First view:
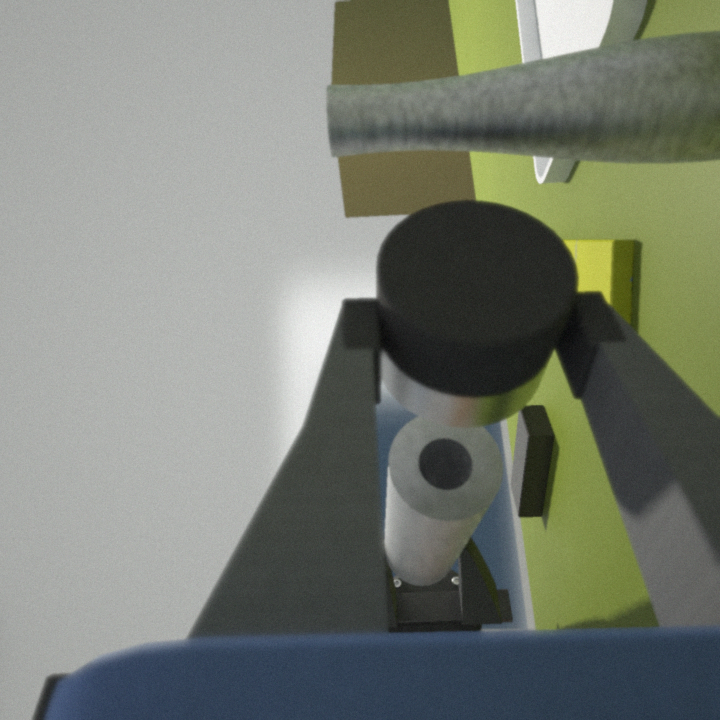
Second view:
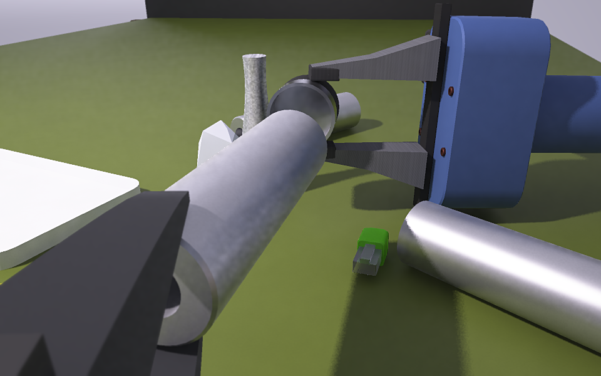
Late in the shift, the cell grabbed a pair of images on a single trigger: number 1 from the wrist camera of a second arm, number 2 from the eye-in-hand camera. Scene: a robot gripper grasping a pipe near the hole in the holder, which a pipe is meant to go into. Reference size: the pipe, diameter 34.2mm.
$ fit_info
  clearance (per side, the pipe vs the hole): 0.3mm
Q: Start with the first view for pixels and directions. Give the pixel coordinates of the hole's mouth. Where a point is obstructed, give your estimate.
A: [458, 354]
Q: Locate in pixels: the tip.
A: [445, 463]
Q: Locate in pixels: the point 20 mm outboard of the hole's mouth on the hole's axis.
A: [449, 399]
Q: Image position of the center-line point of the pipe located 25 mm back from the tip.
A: [438, 488]
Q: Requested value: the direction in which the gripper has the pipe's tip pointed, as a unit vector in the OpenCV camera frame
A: [-0.03, -0.49, -0.87]
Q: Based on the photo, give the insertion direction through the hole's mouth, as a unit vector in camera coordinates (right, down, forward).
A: [-0.03, -0.58, -0.81]
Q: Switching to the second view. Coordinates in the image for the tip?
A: [290, 146]
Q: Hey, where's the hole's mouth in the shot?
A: [300, 117]
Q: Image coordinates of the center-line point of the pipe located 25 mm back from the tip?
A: [274, 163]
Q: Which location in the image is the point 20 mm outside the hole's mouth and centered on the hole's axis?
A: [294, 126]
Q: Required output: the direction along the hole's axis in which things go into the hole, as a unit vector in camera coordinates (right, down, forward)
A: [0.15, -0.35, 0.92]
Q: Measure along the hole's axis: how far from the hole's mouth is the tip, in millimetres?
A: 51.5 mm
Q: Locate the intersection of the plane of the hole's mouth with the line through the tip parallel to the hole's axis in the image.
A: [306, 120]
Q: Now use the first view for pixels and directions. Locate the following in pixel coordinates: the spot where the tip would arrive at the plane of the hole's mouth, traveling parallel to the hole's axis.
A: [467, 366]
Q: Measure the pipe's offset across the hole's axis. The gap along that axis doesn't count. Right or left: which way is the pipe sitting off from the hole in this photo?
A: right
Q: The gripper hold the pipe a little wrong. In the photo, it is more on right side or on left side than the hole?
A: Right side
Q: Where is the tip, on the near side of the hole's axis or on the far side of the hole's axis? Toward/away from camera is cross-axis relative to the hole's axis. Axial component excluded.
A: Near side
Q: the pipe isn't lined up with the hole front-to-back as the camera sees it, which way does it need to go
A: back, away from the camera
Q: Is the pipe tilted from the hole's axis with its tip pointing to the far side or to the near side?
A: Near side
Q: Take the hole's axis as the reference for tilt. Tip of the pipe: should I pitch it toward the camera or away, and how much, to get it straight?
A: Away, 6°
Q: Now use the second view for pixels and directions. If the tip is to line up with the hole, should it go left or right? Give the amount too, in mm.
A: 3.5 mm left
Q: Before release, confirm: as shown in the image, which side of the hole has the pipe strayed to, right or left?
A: Right
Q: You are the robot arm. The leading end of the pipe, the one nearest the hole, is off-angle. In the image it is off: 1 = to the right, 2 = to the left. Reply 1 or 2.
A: 1
